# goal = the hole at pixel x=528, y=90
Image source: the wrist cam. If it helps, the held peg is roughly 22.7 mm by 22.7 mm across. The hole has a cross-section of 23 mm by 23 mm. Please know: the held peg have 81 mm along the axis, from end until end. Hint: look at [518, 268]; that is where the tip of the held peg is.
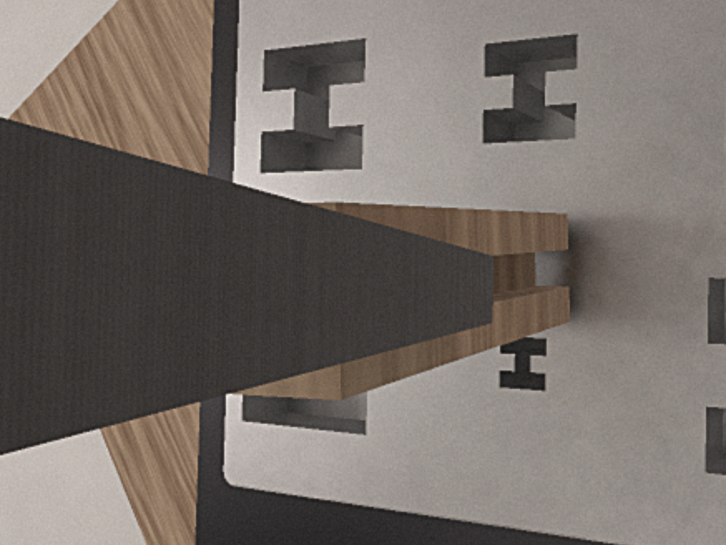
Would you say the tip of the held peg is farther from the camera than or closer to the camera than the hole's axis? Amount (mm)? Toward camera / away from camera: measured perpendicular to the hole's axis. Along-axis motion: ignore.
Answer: 12.8 mm closer
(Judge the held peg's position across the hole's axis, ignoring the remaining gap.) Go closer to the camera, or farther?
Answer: Farther.
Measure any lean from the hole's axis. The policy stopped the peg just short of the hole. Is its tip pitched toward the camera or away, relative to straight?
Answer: Its tip is pitched away from the camera.
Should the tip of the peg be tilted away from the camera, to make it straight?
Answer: No
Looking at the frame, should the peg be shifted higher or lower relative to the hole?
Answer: Higher
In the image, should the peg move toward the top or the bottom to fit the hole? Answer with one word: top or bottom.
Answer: top
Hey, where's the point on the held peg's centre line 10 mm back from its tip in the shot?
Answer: [499, 270]
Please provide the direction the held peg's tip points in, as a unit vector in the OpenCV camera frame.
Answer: [0.32, -0.04, 0.95]
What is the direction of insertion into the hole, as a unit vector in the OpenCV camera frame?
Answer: [0.38, 0.03, 0.92]
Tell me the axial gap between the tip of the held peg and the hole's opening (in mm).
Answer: 5.7
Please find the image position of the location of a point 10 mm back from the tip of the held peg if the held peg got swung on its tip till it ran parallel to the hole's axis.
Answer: [496, 266]
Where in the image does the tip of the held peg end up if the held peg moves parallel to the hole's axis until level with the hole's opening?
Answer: [530, 268]
